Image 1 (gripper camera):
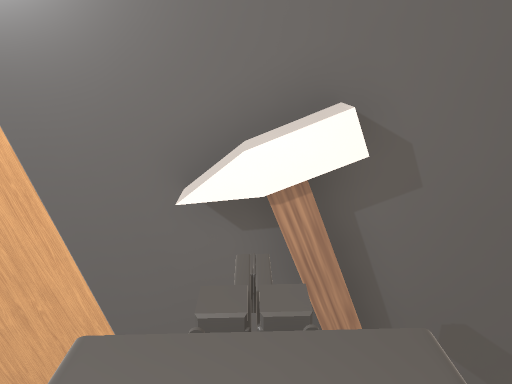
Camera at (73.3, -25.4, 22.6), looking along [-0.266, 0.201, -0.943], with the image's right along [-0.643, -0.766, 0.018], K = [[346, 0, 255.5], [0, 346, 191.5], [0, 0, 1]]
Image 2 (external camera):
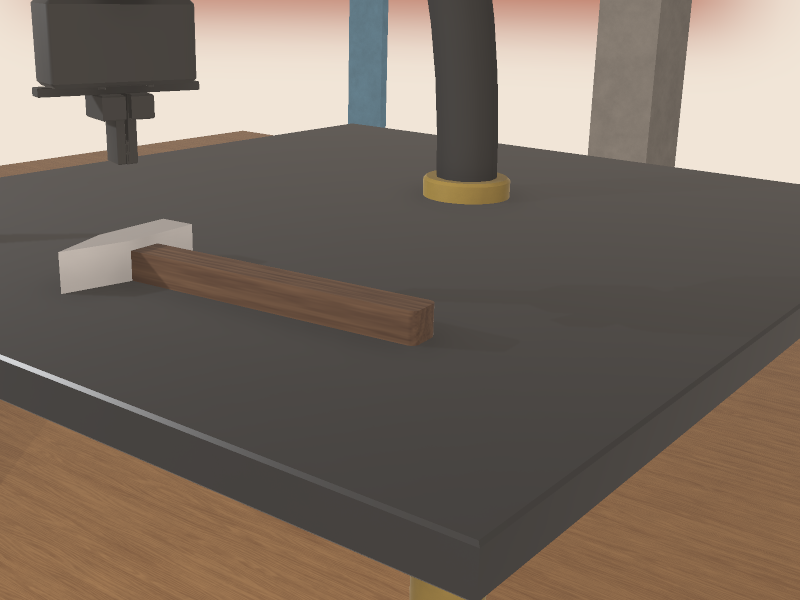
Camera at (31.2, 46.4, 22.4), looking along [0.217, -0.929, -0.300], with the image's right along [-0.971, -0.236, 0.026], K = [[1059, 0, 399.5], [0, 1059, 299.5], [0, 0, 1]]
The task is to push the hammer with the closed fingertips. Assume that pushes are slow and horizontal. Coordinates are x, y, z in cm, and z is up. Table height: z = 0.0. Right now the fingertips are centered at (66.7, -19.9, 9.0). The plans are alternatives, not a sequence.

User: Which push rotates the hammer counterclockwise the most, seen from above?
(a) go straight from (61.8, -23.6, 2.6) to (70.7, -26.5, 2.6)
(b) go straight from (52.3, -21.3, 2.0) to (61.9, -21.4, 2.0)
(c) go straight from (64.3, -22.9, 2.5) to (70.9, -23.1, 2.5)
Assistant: (a)

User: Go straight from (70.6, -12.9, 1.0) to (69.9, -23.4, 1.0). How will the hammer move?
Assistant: It slides, and turns clockwise by about 30° (seen from above).

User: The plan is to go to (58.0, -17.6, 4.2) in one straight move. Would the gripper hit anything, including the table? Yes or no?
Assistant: No

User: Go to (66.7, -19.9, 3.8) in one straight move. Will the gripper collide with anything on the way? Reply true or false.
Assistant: false

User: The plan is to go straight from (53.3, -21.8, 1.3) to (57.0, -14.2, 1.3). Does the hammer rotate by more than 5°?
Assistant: Yes.

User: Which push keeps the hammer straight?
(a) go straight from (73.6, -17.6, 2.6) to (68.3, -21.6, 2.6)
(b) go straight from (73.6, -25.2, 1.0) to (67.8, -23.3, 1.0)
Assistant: (b)

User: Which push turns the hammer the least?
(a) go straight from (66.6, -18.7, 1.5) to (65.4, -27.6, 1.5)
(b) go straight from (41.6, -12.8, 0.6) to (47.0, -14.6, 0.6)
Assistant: (b)

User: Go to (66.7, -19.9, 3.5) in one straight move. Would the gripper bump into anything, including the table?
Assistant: No.
